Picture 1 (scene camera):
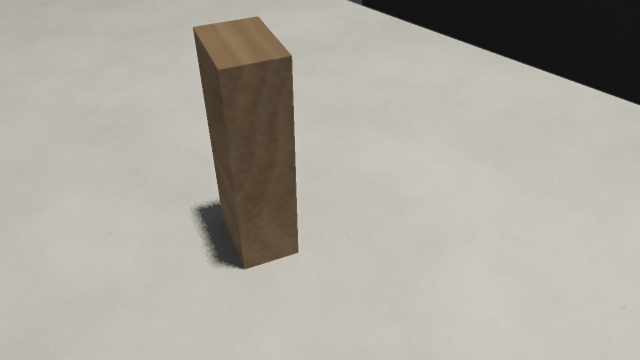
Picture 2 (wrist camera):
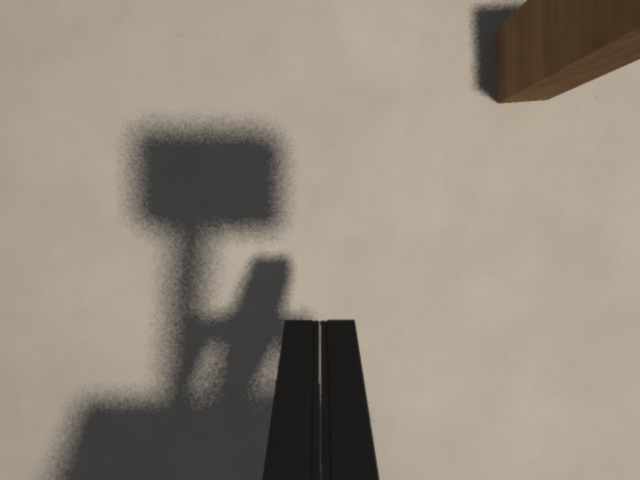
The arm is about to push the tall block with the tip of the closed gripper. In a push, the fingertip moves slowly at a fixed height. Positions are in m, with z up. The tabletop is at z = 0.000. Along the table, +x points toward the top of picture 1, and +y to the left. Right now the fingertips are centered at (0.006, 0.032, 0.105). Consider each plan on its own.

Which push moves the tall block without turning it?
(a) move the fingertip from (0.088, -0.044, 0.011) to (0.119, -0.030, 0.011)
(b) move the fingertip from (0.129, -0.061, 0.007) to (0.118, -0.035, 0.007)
(a)

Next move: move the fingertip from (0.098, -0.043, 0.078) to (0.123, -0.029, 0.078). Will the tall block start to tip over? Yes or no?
Yes

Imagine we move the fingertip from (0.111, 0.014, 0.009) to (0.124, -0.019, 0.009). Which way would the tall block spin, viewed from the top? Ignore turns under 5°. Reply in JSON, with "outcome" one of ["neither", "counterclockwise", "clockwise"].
{"outcome": "neither"}
